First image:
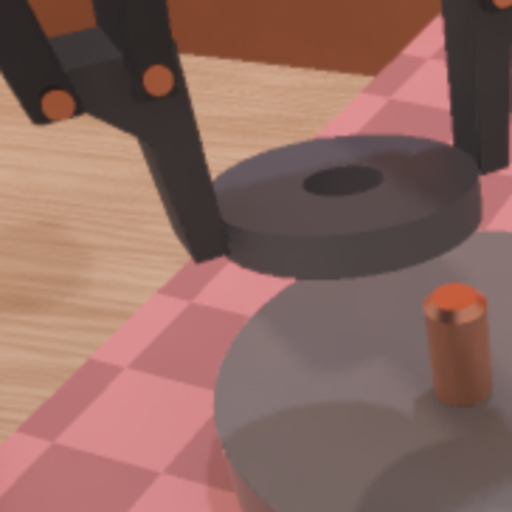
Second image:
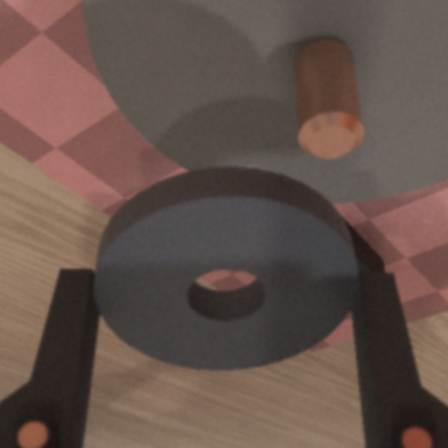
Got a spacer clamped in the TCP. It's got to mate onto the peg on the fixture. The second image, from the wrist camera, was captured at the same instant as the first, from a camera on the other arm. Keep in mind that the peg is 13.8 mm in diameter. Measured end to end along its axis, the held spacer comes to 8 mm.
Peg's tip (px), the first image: (454, 296)
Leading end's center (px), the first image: (351, 223)
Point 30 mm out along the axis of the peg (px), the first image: (441, 166)
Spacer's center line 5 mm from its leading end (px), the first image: (346, 196)
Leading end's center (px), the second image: (225, 265)
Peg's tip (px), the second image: (331, 143)
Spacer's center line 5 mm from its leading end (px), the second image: (226, 284)
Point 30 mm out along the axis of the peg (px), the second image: (343, 260)
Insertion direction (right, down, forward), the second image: [0.02, -0.85, 0.52]
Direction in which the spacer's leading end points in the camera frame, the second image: [-0.03, -0.75, 0.66]
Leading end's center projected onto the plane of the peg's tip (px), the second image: (226, 160)
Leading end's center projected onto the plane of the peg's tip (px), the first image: (371, 343)
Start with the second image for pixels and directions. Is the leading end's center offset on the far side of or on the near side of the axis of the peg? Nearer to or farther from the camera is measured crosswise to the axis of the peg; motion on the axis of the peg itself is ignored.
Far side
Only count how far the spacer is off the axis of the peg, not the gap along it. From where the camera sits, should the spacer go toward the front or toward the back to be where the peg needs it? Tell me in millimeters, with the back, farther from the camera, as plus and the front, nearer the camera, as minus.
-3 mm
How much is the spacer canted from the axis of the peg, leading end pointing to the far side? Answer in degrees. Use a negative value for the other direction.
9
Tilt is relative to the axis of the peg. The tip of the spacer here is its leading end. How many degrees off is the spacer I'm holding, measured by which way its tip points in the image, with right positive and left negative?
-4°
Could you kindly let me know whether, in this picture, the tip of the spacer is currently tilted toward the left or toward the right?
The tip is tilted toward the left.
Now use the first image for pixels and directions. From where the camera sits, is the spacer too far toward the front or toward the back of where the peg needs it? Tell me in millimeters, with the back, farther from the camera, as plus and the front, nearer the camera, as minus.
-13 mm
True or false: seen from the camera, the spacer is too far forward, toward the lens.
True
